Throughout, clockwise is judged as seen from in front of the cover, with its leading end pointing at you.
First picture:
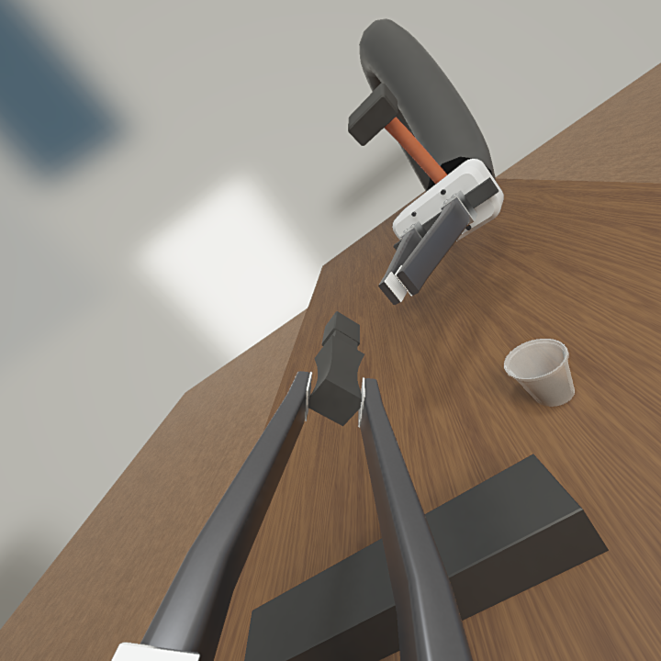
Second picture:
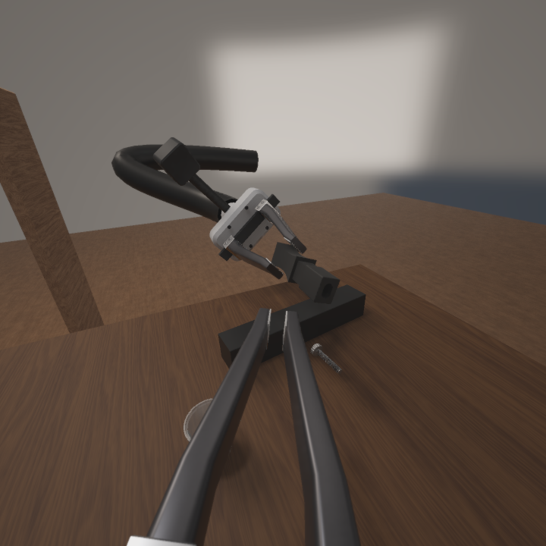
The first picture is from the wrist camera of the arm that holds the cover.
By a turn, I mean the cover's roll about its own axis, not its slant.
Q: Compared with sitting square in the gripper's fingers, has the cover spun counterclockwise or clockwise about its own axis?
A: counterclockwise
